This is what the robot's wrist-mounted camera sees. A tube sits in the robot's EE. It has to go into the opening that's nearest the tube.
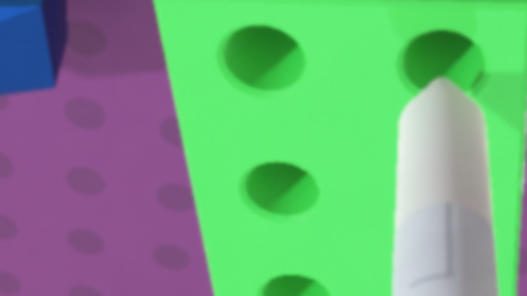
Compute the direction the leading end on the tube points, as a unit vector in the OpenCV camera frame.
[-0.01, -0.55, 0.83]
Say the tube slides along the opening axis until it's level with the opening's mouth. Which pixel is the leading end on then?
(443, 71)
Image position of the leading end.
(442, 86)
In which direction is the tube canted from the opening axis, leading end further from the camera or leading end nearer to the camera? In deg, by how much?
7° further
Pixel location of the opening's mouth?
(443, 67)
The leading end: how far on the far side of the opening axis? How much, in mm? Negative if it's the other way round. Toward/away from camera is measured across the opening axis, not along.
+0.9
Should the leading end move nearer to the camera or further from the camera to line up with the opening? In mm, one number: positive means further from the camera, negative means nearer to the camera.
-0.9
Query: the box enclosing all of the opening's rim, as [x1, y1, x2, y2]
[402, 33, 485, 99]
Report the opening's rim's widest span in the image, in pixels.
83
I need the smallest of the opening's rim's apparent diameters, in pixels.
66
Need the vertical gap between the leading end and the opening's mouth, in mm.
4.9
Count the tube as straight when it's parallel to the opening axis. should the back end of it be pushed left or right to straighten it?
left
